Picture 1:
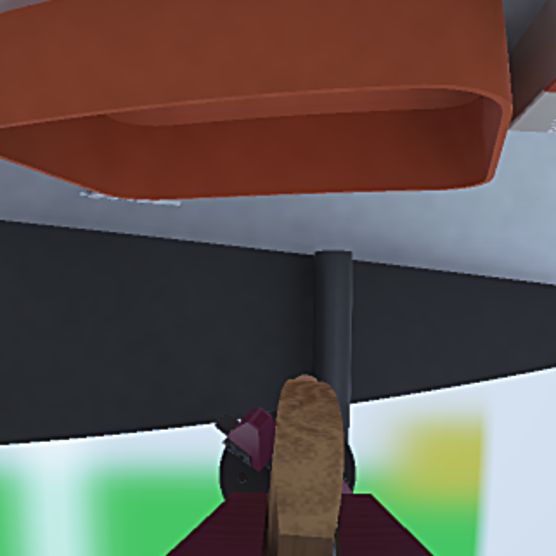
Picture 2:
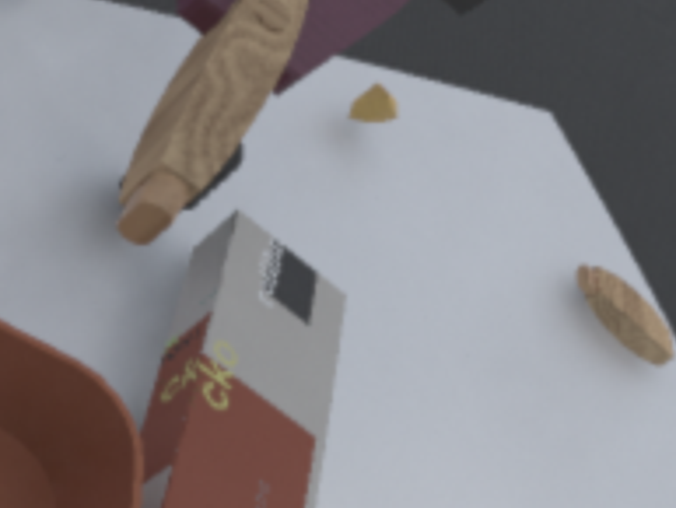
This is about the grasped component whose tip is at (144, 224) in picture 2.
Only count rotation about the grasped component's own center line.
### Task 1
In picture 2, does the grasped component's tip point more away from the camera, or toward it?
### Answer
toward
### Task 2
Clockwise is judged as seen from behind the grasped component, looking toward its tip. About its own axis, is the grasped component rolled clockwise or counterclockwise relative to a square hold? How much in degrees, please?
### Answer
5° clockwise
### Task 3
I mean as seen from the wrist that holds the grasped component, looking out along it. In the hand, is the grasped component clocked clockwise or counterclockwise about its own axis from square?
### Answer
clockwise
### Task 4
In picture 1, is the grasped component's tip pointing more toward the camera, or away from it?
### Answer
away
